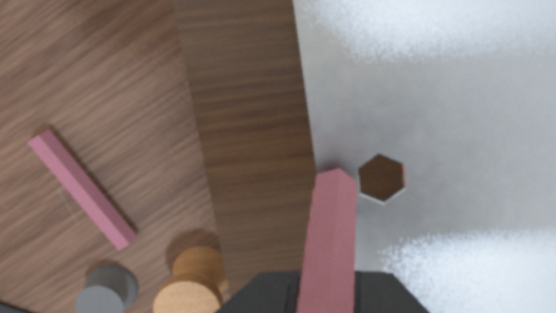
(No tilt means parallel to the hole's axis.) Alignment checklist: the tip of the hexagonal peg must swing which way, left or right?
left
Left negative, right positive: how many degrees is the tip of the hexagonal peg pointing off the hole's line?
7°
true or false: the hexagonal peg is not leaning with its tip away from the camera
true
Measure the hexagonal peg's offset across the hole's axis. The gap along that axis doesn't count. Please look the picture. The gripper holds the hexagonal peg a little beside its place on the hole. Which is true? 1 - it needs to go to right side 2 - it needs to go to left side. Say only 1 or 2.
1
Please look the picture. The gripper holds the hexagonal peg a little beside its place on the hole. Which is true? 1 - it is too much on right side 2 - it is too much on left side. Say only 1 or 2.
2
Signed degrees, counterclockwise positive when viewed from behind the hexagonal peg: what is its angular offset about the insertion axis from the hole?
-19
